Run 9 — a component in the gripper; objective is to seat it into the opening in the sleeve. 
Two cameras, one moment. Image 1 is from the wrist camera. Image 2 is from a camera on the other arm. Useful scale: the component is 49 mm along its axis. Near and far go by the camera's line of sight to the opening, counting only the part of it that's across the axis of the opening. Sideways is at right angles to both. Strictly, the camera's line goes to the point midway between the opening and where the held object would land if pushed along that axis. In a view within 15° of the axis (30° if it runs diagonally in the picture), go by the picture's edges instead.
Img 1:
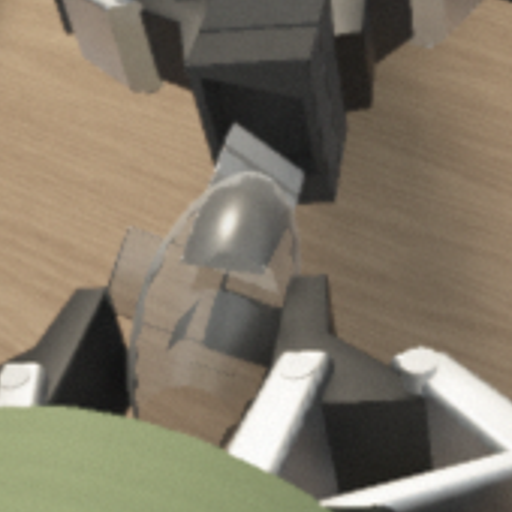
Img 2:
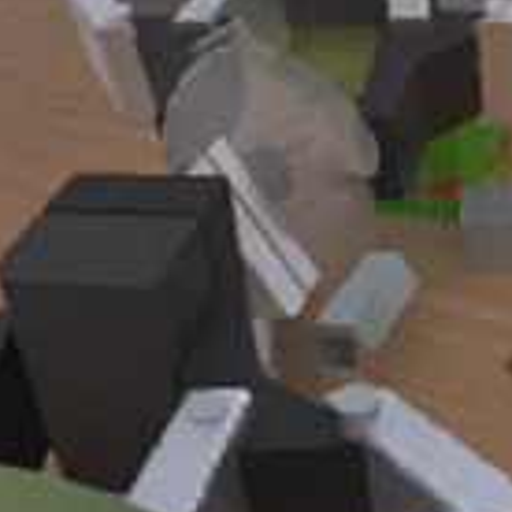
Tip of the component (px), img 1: [251, 184]
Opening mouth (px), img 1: [263, 139]
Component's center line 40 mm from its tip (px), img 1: [197, 375]
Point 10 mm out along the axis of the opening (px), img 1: [253, 178]
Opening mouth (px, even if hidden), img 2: [173, 286]
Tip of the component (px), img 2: [204, 266]
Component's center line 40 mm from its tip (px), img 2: [296, 141]
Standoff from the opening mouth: 9.0 mm
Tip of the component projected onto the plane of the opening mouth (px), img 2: [182, 301]
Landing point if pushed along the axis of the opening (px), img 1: [260, 149]
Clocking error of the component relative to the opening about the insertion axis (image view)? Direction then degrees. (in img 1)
CW 29.3 deg
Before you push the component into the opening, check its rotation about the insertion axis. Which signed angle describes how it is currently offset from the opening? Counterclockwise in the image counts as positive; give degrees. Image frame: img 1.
-29.3°
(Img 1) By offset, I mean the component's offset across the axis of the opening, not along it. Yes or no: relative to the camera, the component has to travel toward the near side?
Yes
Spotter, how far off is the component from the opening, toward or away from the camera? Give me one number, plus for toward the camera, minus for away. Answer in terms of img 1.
-2.6 mm
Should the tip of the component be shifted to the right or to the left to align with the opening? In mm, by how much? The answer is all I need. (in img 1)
0.0 mm
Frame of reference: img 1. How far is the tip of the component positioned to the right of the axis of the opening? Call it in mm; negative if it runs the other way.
0.0
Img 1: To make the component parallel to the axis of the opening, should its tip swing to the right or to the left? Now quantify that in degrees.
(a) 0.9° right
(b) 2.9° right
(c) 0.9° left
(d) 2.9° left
d
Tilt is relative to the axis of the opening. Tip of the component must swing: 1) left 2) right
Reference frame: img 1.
1
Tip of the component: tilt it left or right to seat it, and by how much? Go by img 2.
Right by 2.4°
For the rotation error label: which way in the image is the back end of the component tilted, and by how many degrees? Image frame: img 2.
Right, 2.4°
